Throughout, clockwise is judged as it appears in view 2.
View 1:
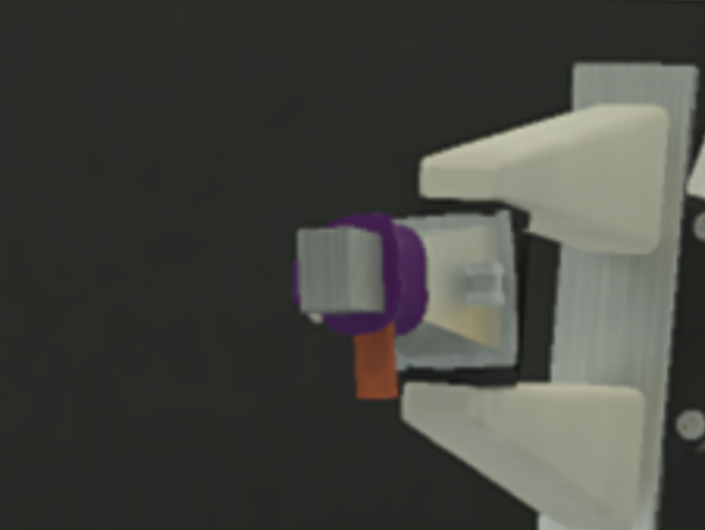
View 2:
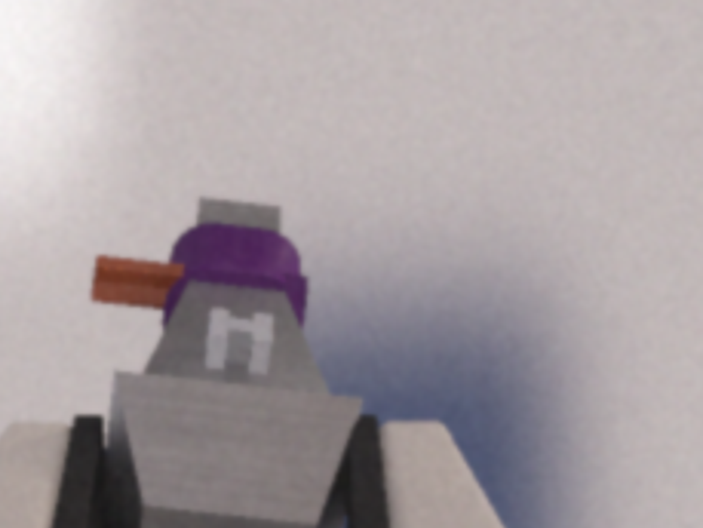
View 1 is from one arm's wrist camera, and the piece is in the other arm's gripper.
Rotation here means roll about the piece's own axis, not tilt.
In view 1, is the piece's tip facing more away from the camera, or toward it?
toward

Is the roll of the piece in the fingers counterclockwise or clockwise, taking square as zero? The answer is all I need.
clockwise

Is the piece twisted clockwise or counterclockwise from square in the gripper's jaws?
clockwise
